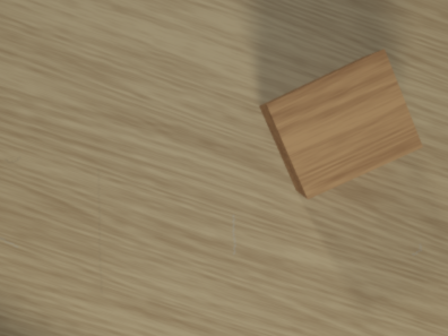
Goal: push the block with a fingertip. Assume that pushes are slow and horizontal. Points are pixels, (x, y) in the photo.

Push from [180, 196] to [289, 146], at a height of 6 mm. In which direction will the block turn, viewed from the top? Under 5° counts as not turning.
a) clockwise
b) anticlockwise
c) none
c
